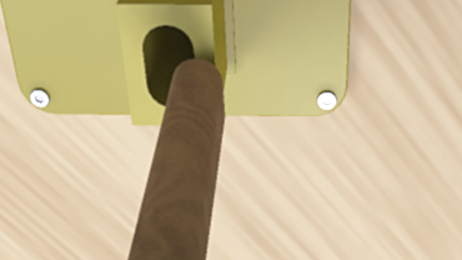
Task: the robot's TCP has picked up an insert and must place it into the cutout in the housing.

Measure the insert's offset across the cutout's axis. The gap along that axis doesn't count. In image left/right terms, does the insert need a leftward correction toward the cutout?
Yes

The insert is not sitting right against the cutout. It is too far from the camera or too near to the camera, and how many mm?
Too far from the camera, by 5 mm.
